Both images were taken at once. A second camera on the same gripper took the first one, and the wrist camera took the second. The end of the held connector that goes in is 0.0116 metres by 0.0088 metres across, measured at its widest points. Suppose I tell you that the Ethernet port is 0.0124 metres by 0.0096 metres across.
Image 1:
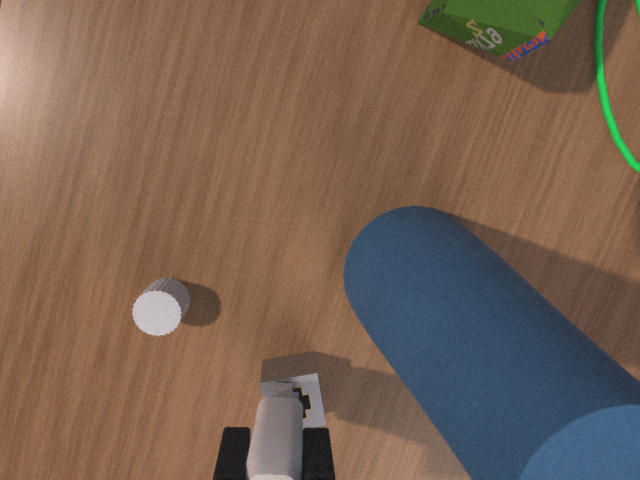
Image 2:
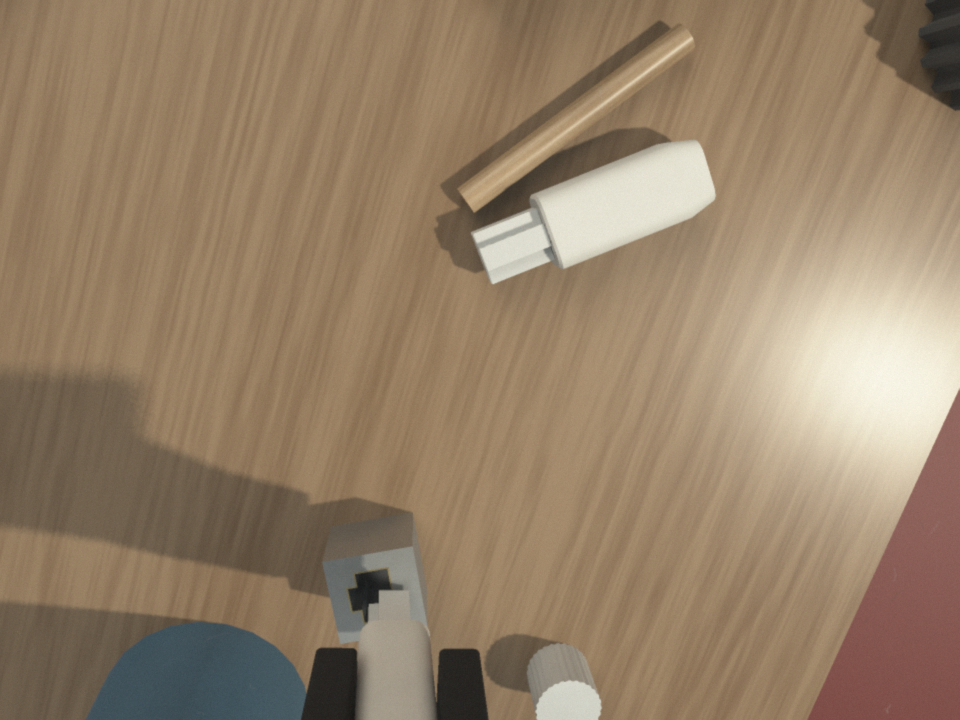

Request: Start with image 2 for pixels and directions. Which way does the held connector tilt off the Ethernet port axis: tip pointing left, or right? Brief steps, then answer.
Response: Tip at (393, 612)
30 mm back along its center line: (394, 704)
If it were straight, that would be at (388, 699)
The difference has a component of 6.7 px right
At about 5.34 px/mm, that's 6.7 / 5.34 = 1.3 mm
Its tail end leans asin(1.3 / 30) = 2° that way, so its tip points left
Final answer: Left

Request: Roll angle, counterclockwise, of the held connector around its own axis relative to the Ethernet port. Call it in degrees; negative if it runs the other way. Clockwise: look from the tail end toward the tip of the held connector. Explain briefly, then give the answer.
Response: Across its tip, its midline runs from (373, 612) to (412, 612)
Matched to the Ethernet port, that would run from (373, 616) to (412, 608)
So it's rolled about 12° clockwise
Final answer: -12

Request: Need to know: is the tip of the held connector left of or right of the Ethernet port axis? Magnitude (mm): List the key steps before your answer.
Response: Tip at (393, 612), Ethernet port at (375, 595)
Gap along the axis ≈ 1.4 mm
Pushed straight in, it lands at (393, 609)
Its miss has a component of 18.4 px right
Scale that way ≈ 4.43 px/mm
Offset = 18.4 / 4.43 = 4.2 mm
Final answer: 4.2 mm right

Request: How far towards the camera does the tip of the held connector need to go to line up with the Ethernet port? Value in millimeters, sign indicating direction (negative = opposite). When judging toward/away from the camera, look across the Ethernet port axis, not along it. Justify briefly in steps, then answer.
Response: Image 2: tip at (393, 612), Ethernet port at (375, 595)
Image 1: tip at (282, 397), Ethernet port at (293, 404)
Let g be the gap along the axis, d the offset away from image 2's camera, and s the offset to the right in image 2
s ≈ 4.2 mm
In image 2 it looks 3.4 mm out along the axis: 0.5 g + 0.86 d - 0.02 s = 3.4
In image 1 it looks -2.4 mm out along the axis: 0.51 g - 0.86 d - 0.08 s = -2.4
Solving: g = 1.4 mm, d = 3.2 mm
Final answer: 3.2

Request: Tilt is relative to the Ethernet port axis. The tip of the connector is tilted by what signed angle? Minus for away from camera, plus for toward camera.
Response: +2°

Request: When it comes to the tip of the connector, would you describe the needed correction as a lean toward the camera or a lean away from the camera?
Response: Away
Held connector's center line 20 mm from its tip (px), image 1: (279, 429)
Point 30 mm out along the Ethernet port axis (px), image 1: (294, 458)
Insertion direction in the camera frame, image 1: [-0.08, -0.22, 0.97]
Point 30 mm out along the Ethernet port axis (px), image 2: (367, 679)
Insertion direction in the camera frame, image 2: [-0.08, -0.23, 0.97]
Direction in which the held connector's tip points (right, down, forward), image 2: [-0.12, -0.26, 0.96]
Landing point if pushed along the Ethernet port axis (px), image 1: (282, 395)
